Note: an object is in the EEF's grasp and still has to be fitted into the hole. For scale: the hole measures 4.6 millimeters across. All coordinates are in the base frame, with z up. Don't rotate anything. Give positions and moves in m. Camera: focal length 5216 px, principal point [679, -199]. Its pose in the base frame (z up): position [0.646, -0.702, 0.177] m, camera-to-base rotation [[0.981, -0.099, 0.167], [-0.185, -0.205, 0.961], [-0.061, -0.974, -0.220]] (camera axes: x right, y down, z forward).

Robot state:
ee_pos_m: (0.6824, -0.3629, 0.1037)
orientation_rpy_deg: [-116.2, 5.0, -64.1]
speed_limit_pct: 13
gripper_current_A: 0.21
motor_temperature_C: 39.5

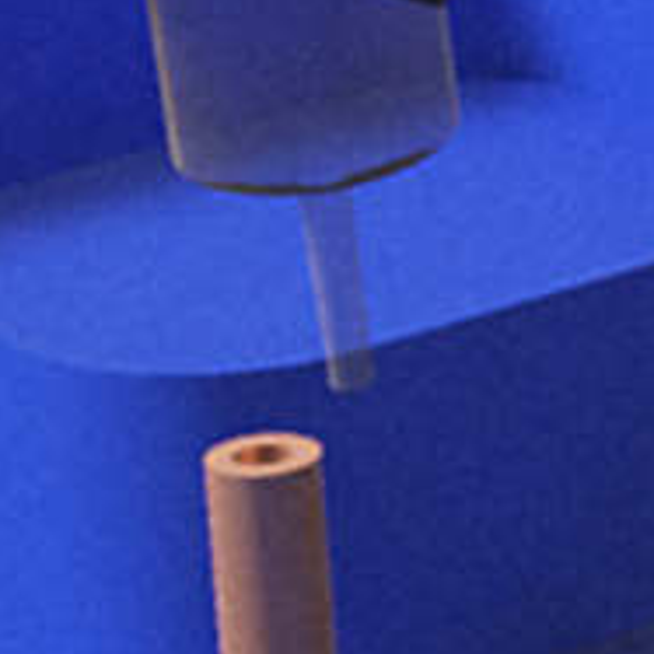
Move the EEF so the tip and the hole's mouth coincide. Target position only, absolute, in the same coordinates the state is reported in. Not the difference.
(0.6771, -0.3466, 0.0934)
